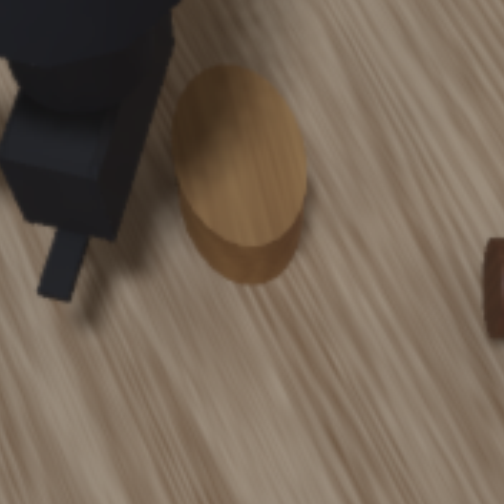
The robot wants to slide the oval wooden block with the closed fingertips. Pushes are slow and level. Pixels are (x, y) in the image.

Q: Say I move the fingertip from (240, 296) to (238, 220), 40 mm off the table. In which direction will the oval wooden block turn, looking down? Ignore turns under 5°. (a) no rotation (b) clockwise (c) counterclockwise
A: a

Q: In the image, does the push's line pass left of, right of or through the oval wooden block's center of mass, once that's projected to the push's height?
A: Through it

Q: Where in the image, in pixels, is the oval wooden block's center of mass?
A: (239, 176)

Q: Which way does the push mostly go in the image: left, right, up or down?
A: up
